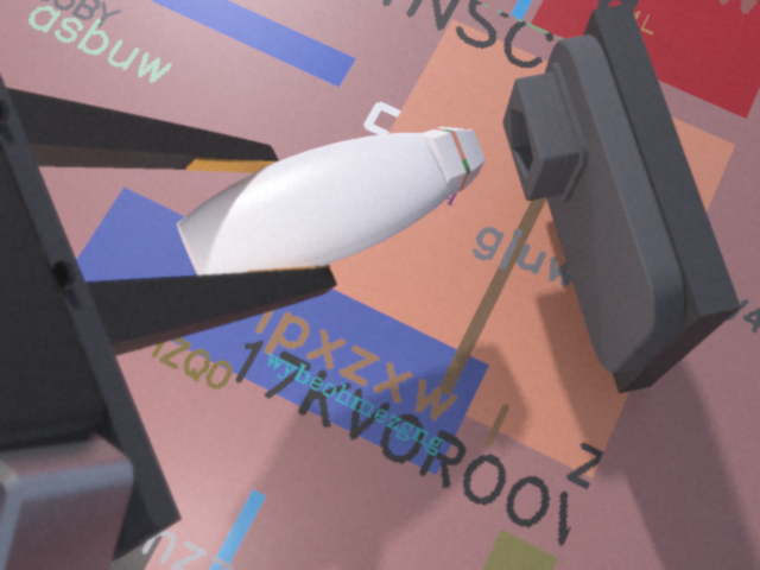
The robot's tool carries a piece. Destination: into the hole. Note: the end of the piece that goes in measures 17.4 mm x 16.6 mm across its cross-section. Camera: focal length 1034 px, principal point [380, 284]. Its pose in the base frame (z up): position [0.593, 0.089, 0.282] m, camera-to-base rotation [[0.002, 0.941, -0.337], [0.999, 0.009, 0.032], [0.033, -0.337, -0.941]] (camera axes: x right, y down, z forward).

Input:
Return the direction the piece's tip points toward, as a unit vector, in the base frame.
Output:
[-0.43, 0.90, -0.11]
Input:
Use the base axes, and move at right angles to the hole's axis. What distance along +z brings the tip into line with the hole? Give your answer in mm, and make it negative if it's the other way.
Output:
2
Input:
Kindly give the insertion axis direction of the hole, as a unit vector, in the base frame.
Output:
[-0.22, 0.97, 0.00]
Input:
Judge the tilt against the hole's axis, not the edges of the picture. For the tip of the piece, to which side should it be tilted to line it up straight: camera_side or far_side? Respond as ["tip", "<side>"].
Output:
["tip", "camera_side"]
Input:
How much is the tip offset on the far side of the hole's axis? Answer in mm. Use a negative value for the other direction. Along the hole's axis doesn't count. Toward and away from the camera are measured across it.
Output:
3
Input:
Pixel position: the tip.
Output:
[472, 150]
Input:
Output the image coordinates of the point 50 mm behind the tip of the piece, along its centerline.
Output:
[294, 215]
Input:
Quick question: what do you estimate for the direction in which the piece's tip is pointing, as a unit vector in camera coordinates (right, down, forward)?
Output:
[0.89, -0.36, 0.28]
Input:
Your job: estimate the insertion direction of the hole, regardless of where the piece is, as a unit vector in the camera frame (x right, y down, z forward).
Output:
[0.97, -0.20, 0.11]
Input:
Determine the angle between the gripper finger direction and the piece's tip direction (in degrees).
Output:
39°
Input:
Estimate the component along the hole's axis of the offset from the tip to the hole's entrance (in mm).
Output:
12 mm
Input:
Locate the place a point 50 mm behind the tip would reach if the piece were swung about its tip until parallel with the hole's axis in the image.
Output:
[281, 187]
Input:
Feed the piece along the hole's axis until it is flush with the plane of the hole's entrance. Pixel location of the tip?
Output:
[517, 141]
